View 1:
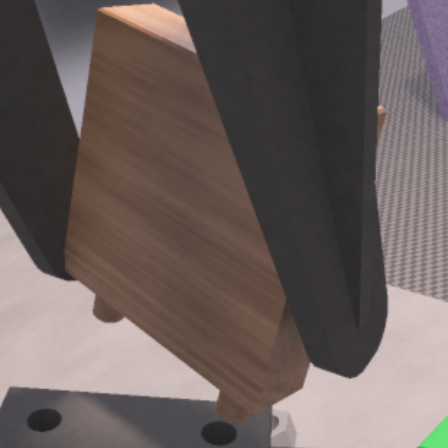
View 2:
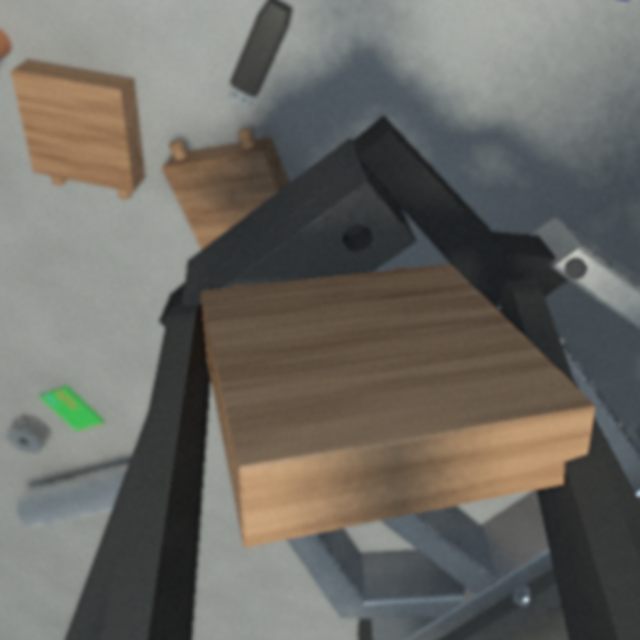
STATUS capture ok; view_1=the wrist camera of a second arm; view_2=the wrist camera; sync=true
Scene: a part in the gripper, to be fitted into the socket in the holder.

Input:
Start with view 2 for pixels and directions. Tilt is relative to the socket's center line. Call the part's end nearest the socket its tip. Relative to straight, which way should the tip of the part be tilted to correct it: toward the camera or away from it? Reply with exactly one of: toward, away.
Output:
toward
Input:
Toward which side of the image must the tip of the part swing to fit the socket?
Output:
Right
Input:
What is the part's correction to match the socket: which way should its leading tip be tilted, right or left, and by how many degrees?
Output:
Right, 8.8 degrees
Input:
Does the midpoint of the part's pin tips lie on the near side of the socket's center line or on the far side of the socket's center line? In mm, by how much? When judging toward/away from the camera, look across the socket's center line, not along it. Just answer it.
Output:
5.2 mm to the near side
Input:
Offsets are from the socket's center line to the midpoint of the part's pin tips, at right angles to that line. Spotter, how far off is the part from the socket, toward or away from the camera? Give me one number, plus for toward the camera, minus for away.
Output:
+5.2 mm
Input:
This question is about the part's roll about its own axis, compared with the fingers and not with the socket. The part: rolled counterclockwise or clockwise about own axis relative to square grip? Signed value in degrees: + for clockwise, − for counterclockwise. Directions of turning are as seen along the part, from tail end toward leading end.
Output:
4.6
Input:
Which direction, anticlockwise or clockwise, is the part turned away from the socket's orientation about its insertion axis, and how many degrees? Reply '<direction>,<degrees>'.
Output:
clockwise,38.6
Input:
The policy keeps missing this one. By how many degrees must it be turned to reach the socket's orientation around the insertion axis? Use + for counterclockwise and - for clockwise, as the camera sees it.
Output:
38.6°
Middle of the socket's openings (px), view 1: (130, 426)
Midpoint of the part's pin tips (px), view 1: (166, 361)
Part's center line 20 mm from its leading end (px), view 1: (189, 257)
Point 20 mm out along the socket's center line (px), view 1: (126, 327)
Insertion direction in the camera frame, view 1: [0.01, 0.89, 0.46]
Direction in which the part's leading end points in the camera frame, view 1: [-0.18, 0.87, 0.46]
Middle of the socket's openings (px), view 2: (298, 280)
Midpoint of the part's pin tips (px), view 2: (320, 288)
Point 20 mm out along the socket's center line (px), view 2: (307, 340)
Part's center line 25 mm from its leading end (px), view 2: (360, 357)
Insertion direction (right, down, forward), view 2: [-0.13, -0.48, 0.87]
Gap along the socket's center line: 12.0 mm
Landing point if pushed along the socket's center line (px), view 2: (314, 255)
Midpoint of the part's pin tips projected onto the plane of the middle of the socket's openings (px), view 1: (167, 419)
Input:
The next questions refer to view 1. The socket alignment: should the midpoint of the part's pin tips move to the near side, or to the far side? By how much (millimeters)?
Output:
1.5 mm to the near side
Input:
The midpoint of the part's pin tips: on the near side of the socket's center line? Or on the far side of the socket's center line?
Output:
Far side
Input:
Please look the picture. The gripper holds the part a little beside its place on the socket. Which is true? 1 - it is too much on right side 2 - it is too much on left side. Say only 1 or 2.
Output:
1
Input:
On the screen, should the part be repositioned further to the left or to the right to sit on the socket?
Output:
It should be repositioned further to the left.
